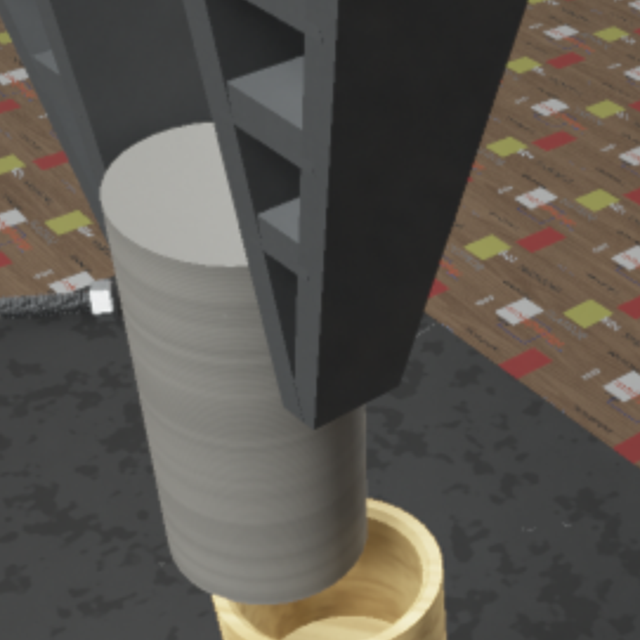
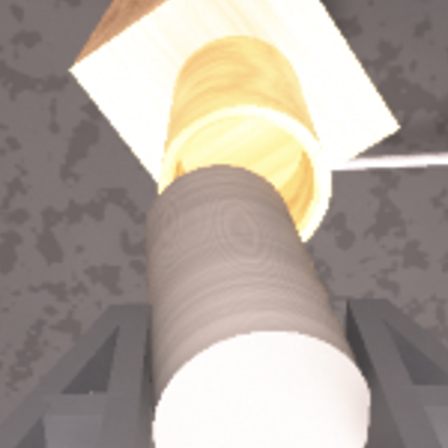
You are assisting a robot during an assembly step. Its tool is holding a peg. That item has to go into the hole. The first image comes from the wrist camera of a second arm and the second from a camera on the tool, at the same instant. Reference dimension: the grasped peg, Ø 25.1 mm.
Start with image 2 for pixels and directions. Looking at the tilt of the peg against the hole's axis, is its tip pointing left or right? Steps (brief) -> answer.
Tip at (218,232)
30 mm back along its center line: (241,329)
If it were straight, that would be at (218,332)
The difference has a component of 22.5 px right
At about 7.34 px/mm, that's 22.5 / 7.34 = 3.1 mm
Its rear end leans asin(3.1 / 30) = 6° that way, so its tip points left
So: left
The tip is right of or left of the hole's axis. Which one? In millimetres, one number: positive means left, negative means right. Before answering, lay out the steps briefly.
Tip at (218,232), hole at (244,188)
Gap along the axis ≈ 7.6 mm
Pushed straight in, it lands at (218,213)
Its miss has a component of 27.1 px left
Scale that way ≈ 5.63 px/mm
Offset = 27.1 / 5.63 = 4.8 mm
So: 4.8
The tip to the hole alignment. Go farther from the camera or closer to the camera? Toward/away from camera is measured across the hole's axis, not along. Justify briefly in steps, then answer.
Image 2: tip at (218,232), hole at (244,188)
Image 1: tip at (269,529), hole at (327,571)
Let g be the gap along the axis, d the offset away from image 2's camera, and s the offset to the right in image 2
s ≈ -4.8 mm
In image 2 it looks 7.2 mm out along the axis: 0.4 g + 0.91 d + 0.04 s = 7.2
In image 1 it looks 6.4 mm out along the axis: 0.71 g - 0.38 d - 0.59 s = 6.4
Solving: g = 7.6 mm, d = 4.8 mm
So: closer
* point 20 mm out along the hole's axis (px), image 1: (310,456)
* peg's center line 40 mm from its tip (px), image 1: (242,271)
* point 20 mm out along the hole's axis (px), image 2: (248,240)
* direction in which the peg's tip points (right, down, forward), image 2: [-0.09, -0.38, 0.92]
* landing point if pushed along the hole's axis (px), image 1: (277,571)
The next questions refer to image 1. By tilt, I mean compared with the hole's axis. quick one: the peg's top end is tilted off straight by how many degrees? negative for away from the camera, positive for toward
+5°
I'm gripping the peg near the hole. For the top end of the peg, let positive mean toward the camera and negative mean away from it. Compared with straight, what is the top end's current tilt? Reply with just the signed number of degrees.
5
